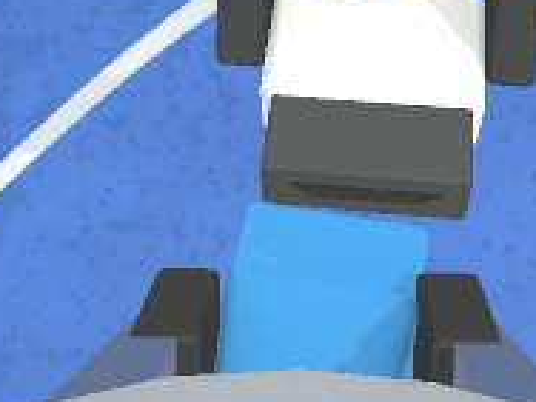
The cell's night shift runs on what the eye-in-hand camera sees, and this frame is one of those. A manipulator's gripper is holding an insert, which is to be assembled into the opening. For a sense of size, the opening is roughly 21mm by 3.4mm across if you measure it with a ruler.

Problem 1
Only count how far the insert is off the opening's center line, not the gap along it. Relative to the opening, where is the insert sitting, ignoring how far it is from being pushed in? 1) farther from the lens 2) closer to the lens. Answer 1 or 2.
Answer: 2
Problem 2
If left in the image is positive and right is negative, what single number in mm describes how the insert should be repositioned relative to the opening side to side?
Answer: -3 mm
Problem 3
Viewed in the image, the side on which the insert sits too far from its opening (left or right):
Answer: Left
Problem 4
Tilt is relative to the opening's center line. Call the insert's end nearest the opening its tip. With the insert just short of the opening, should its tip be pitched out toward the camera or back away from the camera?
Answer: Out toward the camera
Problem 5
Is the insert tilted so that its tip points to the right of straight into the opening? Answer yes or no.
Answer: yes
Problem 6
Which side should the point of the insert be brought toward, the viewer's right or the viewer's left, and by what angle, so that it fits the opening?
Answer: The viewer's left, 5°
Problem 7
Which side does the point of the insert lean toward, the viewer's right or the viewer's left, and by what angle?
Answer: The viewer's right, 5°
